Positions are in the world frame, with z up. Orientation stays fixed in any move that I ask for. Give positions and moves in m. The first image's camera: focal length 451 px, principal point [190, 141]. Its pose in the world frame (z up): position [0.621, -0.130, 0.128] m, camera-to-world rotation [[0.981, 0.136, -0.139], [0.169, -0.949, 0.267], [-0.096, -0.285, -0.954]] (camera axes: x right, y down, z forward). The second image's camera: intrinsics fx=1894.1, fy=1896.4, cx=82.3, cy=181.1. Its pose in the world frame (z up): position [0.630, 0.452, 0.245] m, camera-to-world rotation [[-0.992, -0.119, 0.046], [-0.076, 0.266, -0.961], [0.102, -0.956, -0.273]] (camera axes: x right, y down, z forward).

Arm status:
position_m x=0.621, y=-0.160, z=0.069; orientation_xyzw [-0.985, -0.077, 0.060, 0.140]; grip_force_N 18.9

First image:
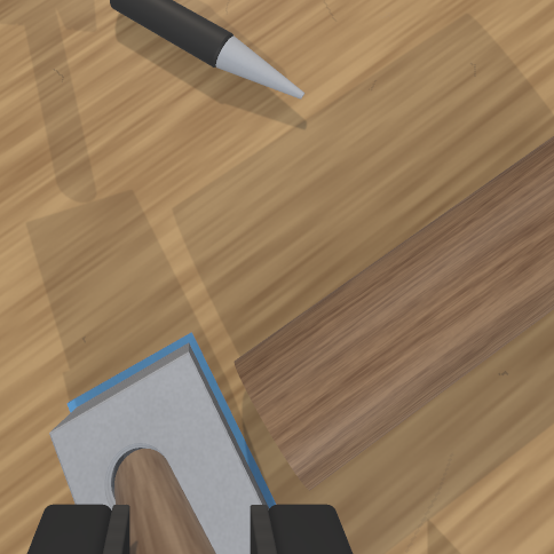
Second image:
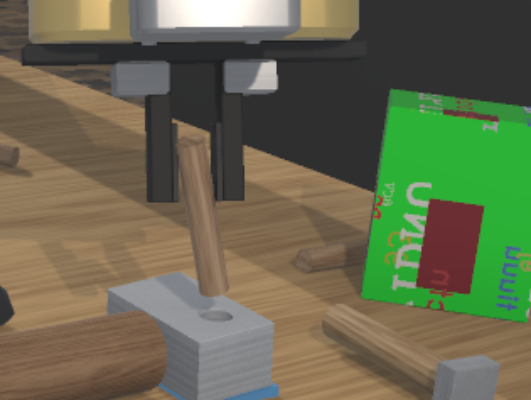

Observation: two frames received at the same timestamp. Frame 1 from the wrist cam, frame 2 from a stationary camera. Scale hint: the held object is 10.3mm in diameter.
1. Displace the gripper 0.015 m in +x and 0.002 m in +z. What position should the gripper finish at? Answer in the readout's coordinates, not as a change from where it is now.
x=0.636, y=-0.160, z=0.071
